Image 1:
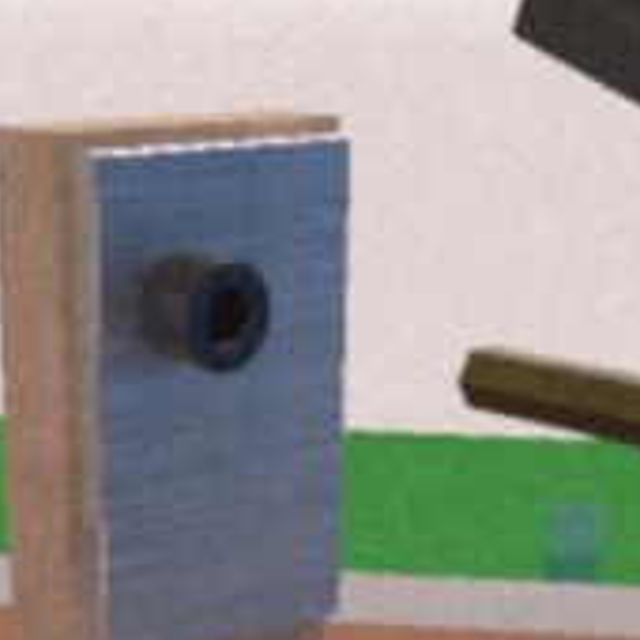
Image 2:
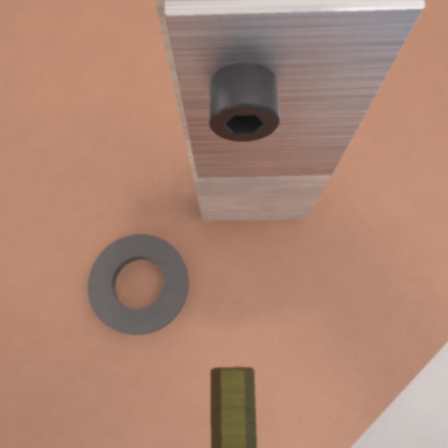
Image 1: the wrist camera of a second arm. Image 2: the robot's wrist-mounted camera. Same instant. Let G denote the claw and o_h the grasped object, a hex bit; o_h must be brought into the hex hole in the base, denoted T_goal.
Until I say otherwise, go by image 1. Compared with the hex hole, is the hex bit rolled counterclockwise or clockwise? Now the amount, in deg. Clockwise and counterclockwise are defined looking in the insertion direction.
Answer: 0°

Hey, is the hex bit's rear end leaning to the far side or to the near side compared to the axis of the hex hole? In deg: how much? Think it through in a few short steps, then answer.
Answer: If it were straight, the hex bit would be seen about 48° from end-on
It's seen about 48° from end-on
Its rear end leans 48 - 48 = 0°
Answer: 0°

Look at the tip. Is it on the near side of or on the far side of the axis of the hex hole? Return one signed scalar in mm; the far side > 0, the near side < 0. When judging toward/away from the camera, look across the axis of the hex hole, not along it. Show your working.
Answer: Image 1: tip at [477, 376], hex hole at [229, 317]
Image 2: tip at [232, 367], hex hole at [244, 125]
Let g be the gap along the axis, d the offset away from image 1's camera, and s the offset downward in image 1
s ≈ 1.2 mm
In image 1 it looks 34.6 mm out along the axis: 0.65 g + 0.76 d = 34.6
In image 2 it looks -4.2 mm across the axis (right is positive): 0.96 d - 0.29 s = -4.2
Solving: g = 57.9 mm, d = -4.0 mm
Answer: -4.0

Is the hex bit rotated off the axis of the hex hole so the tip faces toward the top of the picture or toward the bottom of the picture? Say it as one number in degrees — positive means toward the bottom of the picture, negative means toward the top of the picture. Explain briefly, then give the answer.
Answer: Tip at [477, 376]
20 mm back along its center line: [589, 400]
If it were straight, that would be at [589, 399]
The difference has a component of 0.9 px toward the bottom of the picture
At about 7.98 px/mm, that's 0.9 / 7.98 = 0.1 mm
Its rear end leans asin(0.1 / 20) = 0° that way
Answer: 0
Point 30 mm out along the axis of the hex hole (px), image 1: [360, 343]
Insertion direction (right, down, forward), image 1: [-0.64, -0.31, 0.70]
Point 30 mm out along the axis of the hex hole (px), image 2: [248, 239]
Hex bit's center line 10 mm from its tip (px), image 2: [233, 420]
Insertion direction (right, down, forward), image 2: [-0.01, -0.94, 0.34]
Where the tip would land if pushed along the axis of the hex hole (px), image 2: [228, 125]
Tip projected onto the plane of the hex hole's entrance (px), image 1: [209, 321]

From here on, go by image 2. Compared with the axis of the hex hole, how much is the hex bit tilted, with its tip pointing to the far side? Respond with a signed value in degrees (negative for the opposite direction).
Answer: 0

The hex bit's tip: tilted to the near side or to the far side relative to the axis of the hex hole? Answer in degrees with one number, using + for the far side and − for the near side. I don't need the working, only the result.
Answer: 0
